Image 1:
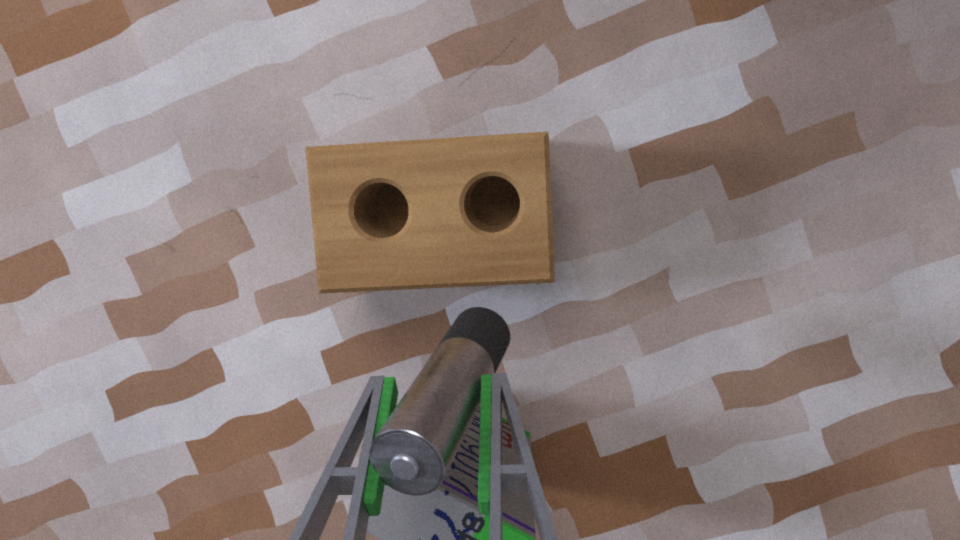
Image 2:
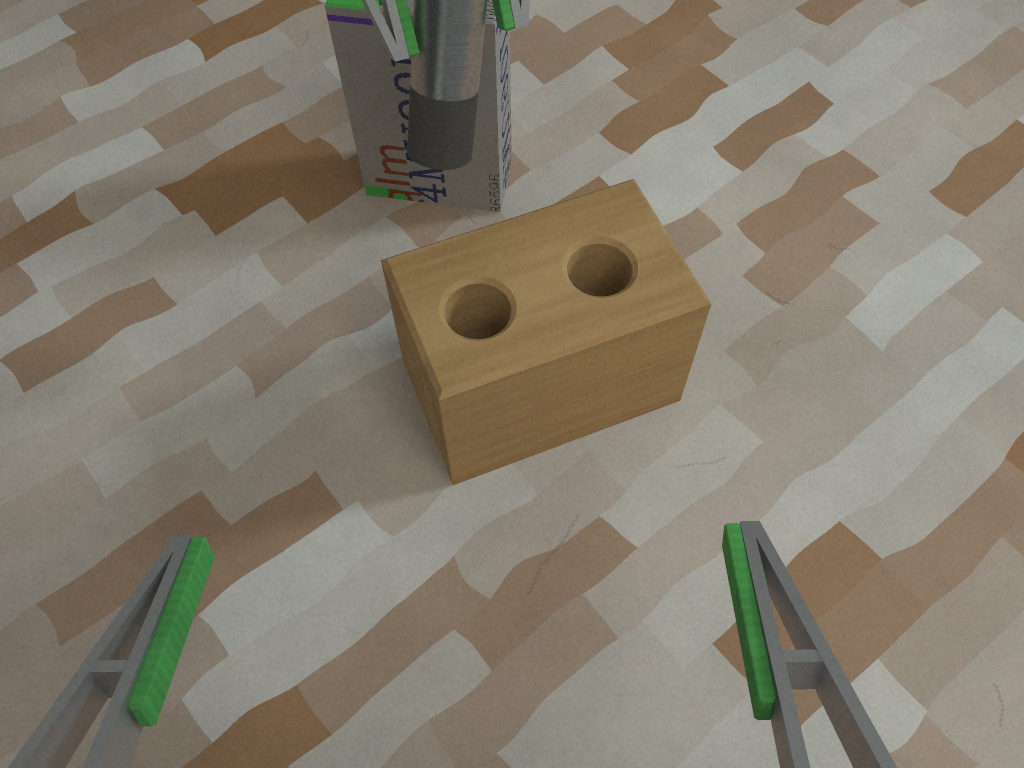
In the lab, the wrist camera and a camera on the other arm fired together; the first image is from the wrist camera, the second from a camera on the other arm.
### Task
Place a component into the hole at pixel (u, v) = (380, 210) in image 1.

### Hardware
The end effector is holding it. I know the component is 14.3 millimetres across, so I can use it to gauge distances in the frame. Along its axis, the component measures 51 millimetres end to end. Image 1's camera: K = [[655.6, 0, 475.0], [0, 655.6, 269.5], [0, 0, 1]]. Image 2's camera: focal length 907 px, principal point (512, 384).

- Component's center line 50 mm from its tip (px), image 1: (405, 464)
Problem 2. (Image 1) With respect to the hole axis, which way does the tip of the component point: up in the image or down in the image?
Up
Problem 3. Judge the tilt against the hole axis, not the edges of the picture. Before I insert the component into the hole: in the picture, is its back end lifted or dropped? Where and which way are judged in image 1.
Dropped
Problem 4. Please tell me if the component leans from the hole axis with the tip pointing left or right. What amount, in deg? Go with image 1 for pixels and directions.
Right, 13 degrees
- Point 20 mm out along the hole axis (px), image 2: (607, 208)
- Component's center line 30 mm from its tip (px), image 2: (449, 17)
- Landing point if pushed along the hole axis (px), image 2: (445, 205)
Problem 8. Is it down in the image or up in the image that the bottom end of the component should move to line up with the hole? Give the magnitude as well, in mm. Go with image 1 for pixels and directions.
Up, 28.7 mm
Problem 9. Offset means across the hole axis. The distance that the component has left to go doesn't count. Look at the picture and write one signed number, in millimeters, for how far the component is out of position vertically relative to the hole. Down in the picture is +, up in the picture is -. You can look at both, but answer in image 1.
+28.7 mm
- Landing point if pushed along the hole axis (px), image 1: (485, 318)
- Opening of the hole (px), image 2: (600, 266)
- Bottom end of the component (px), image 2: (439, 154)
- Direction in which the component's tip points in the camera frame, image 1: [0.28, -0.38, 0.88]
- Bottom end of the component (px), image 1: (482, 332)
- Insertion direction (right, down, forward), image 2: [0.01, 0.49, 0.87]
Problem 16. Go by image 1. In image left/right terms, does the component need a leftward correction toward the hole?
Yes
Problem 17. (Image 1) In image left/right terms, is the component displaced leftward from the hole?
No
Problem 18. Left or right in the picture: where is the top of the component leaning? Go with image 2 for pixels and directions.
Right
